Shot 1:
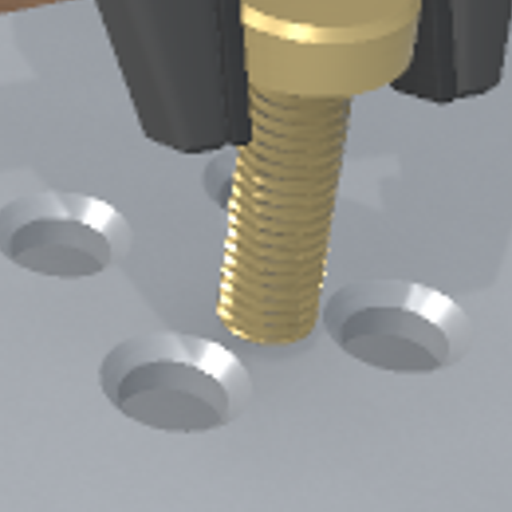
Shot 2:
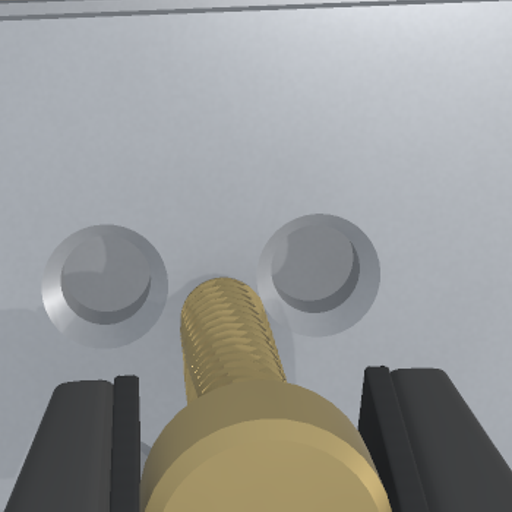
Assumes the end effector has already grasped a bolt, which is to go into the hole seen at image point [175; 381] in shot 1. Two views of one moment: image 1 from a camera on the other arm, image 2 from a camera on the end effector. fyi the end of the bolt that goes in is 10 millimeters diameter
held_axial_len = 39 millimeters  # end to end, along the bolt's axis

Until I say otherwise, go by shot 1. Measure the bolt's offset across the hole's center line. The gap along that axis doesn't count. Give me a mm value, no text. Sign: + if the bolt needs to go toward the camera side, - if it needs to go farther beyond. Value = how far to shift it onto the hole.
9.4

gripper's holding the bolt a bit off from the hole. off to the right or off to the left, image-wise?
to the right
